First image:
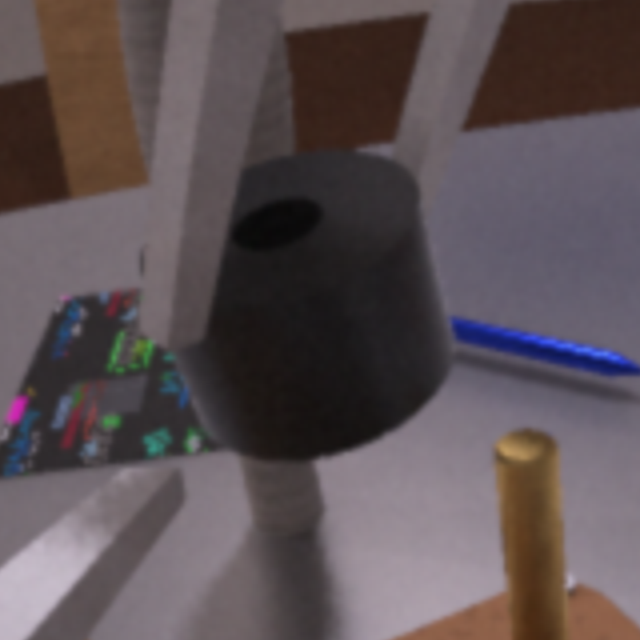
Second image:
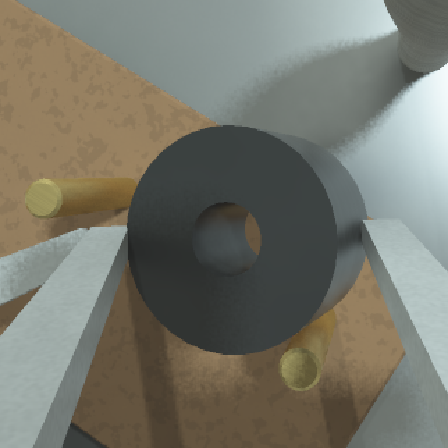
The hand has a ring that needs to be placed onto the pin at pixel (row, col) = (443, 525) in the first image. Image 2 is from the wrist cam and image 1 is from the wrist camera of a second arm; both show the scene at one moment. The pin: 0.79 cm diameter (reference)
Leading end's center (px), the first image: [324, 369]
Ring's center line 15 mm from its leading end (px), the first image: [292, 271]
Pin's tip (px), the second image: [299, 370]
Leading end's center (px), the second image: [273, 229]
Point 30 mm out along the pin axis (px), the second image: [275, 428]
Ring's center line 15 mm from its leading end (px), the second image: [242, 235]
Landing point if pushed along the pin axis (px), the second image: [279, 226]
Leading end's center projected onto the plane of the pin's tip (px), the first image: [331, 412]
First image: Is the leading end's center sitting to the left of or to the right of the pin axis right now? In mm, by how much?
23.3 mm left
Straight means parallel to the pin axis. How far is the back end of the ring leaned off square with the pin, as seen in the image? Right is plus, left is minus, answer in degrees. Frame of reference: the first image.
-7°
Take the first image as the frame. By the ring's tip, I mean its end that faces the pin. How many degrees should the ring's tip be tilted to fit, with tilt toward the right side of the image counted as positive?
-7°
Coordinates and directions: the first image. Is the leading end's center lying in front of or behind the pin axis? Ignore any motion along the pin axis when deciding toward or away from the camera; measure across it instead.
Behind
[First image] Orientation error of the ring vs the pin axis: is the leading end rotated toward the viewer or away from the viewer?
Away
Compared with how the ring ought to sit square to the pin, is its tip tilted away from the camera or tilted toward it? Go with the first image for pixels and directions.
Away from the camera
